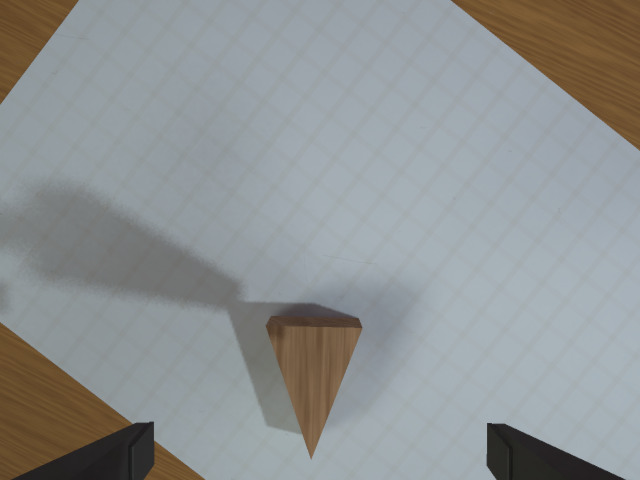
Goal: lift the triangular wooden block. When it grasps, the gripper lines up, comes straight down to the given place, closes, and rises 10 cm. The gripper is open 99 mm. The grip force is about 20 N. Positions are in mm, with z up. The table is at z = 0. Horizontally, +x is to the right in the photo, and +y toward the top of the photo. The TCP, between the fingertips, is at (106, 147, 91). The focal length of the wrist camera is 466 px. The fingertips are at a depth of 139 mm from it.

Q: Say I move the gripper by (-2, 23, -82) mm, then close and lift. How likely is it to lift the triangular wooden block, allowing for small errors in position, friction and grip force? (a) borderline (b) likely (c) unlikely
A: a

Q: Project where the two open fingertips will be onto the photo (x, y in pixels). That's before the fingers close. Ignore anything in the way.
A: (212, 314) and (422, 314)
